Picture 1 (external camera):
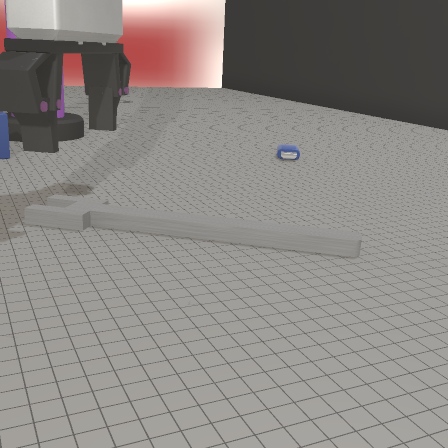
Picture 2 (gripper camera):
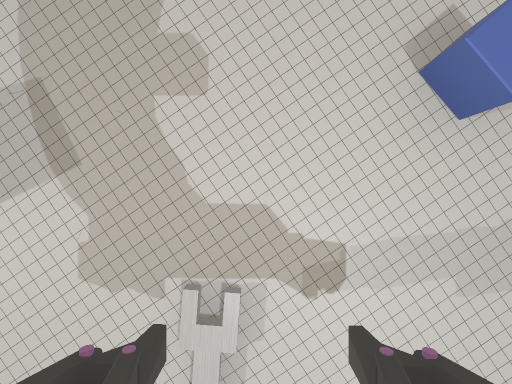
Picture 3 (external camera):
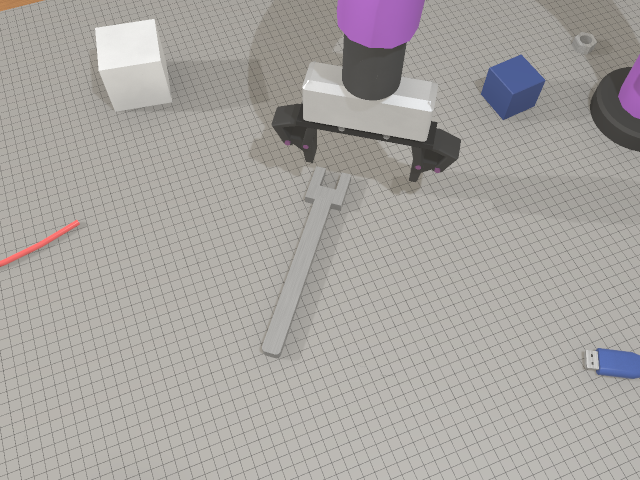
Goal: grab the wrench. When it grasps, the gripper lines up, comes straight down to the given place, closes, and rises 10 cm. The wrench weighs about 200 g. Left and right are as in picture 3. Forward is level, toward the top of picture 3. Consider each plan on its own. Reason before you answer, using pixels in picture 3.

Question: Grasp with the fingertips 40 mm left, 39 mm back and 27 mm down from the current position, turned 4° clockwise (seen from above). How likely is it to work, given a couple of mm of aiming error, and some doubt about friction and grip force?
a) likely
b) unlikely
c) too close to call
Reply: Open fingertips: (267, 209) and (359, 233)
Their height above the table: 14 mm
Way in: clear.
Between the pads: nothing. They close 5 mm short of it.
Answer: b

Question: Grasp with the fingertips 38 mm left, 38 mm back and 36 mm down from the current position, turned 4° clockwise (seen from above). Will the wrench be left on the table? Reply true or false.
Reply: Open fingertips: (271, 213) and (361, 237)
Their height above the table: 4 mm
Way in: clear.
The fingers overlap it by 4 mm from their tips.
Width at the pads: 14 mm
Once gripped, the pads press on it head-on.
Weight: about 200 g
Center of mass: (307, 248), 24 mm horizontally from the middle of where it's gripped
The pads can hold that.
Answer: false
